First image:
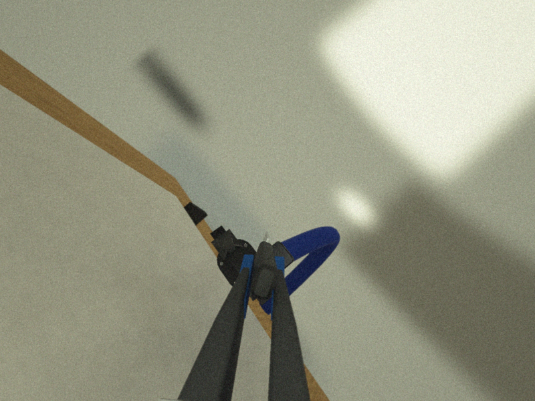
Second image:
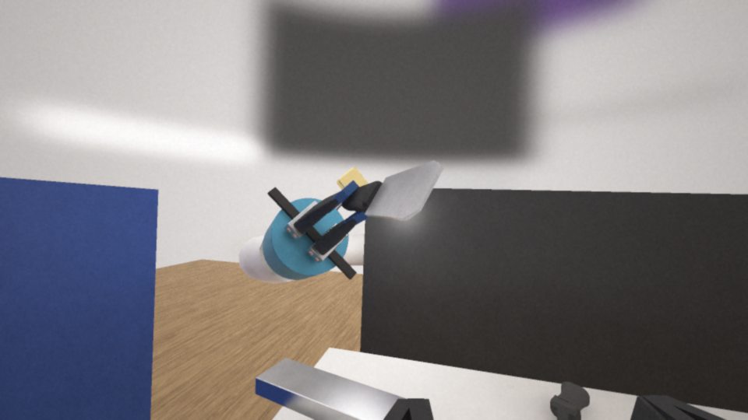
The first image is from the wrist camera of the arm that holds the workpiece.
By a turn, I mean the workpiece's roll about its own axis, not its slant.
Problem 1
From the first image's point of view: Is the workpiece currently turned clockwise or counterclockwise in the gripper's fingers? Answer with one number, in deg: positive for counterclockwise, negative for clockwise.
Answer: -17

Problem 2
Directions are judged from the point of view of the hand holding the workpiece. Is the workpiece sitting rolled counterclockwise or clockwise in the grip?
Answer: Clockwise

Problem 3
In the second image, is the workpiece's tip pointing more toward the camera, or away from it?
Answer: Toward

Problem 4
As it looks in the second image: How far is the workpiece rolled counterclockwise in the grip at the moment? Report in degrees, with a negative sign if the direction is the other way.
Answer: 17
